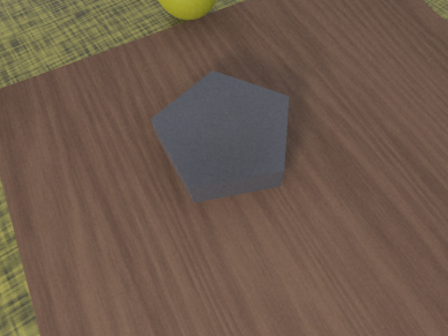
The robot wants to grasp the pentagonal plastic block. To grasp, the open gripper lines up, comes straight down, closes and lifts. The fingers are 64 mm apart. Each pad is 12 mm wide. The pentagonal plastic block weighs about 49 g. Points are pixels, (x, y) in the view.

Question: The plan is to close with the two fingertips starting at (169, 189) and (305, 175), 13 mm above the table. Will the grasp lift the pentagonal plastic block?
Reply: Yes.
